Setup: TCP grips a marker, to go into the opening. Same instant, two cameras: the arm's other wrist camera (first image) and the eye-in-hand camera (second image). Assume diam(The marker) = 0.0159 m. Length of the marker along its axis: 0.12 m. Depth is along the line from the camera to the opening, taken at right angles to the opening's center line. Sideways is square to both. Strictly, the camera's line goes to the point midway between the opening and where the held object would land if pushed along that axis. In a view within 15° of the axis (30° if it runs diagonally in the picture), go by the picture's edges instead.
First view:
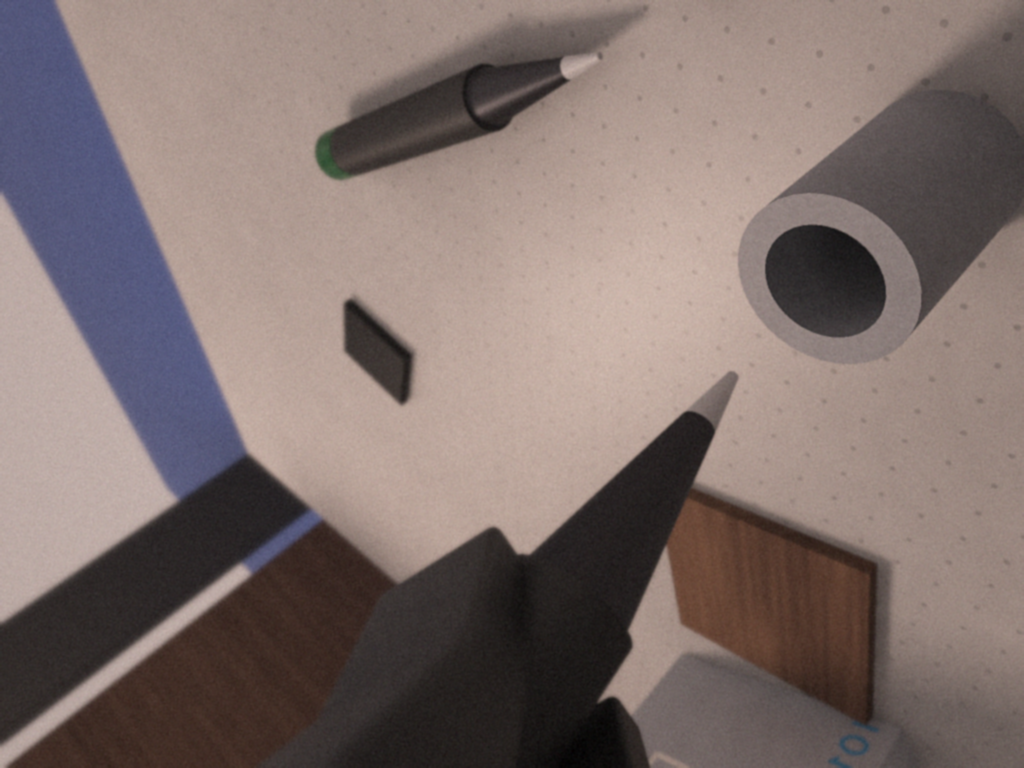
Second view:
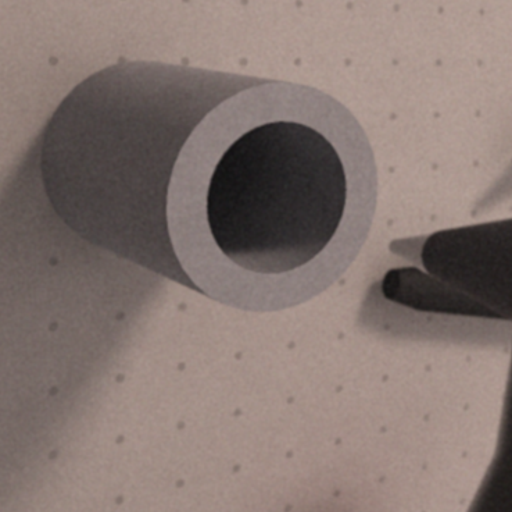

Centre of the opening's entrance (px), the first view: (822, 282)
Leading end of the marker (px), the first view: (733, 375)
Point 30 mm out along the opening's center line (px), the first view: (708, 393)
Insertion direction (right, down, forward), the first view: [0.68, -0.54, 0.50]
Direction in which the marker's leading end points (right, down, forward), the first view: [0.59, -0.66, 0.47]
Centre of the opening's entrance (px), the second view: (279, 197)
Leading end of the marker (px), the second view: (395, 246)
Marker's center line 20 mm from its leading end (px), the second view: (502, 264)
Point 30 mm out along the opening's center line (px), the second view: (426, 241)
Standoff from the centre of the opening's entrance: 26 mm
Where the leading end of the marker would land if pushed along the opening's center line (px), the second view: (271, 207)
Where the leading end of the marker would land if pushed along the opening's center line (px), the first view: (831, 279)
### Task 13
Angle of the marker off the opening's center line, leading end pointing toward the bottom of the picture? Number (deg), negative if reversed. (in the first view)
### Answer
-7.9
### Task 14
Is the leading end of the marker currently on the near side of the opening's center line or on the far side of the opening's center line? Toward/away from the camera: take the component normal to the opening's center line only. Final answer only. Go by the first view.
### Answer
Near side
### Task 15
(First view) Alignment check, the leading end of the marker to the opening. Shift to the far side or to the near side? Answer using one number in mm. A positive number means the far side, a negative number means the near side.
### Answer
1
